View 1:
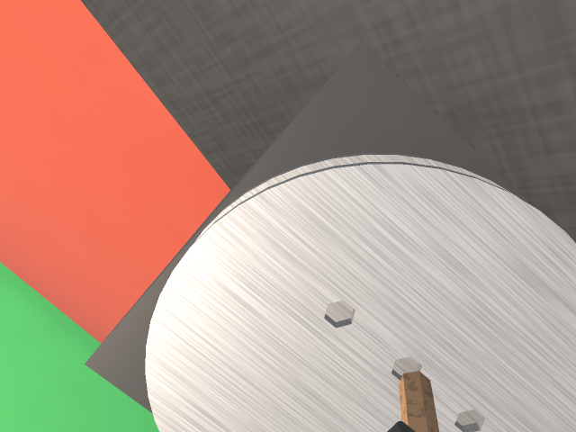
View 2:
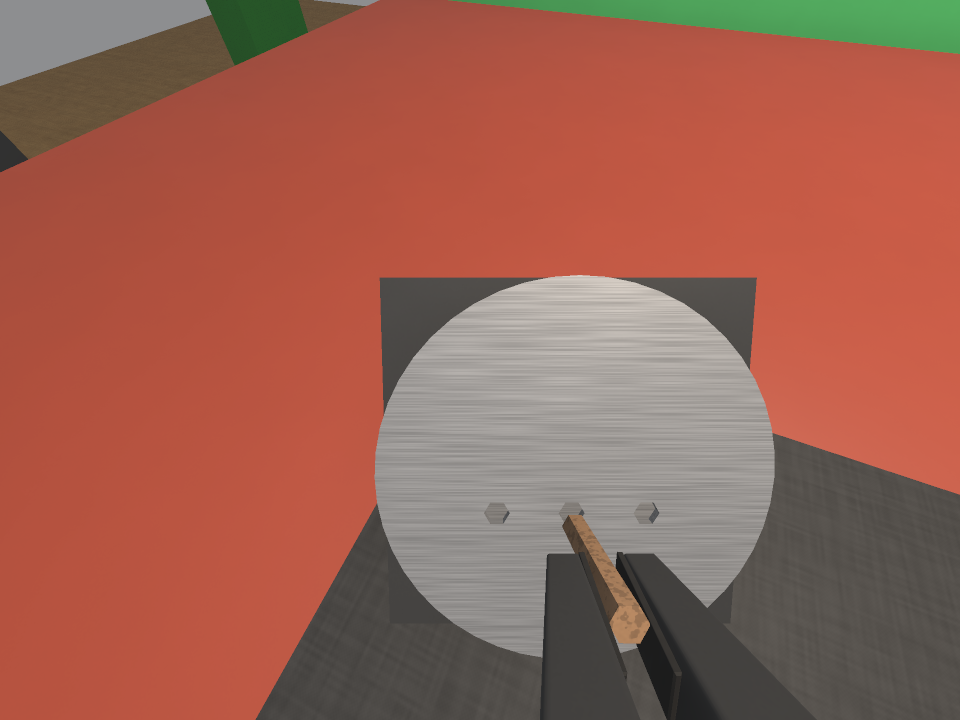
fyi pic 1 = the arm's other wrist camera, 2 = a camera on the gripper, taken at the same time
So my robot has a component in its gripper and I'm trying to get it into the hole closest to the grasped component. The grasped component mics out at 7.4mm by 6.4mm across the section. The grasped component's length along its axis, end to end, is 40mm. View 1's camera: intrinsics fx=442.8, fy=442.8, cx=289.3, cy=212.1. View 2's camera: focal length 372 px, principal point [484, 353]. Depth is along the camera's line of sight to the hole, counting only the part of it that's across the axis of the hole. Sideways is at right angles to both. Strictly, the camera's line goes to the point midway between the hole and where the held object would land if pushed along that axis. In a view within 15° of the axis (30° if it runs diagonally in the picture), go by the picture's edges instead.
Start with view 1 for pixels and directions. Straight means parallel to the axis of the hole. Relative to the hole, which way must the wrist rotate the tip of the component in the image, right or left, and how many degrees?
Left, 7 degrees

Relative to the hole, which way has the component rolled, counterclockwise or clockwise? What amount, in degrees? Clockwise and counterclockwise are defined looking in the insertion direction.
0°

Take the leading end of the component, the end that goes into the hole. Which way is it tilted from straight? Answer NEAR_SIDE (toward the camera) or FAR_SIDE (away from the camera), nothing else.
NEAR_SIDE

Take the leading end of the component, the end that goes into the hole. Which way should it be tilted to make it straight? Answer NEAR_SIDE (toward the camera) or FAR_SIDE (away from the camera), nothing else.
FAR_SIDE
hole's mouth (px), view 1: [406, 369]
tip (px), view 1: [414, 382]
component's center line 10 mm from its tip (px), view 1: [418, 417]
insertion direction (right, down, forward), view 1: [0.07, -0.30, 0.95]
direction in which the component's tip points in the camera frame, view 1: [0.16, -0.39, 0.91]
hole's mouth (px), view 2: [571, 513]
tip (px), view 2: [575, 526]
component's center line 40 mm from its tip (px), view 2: [629, 624]
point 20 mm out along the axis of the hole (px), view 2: [590, 556]
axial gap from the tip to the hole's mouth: 5.4 mm
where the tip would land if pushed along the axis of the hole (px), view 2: [570, 515]
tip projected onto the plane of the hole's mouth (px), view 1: [410, 368]

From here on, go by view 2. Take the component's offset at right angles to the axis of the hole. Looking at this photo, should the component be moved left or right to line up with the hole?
It should be moved right.

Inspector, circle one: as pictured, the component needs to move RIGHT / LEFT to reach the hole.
Right
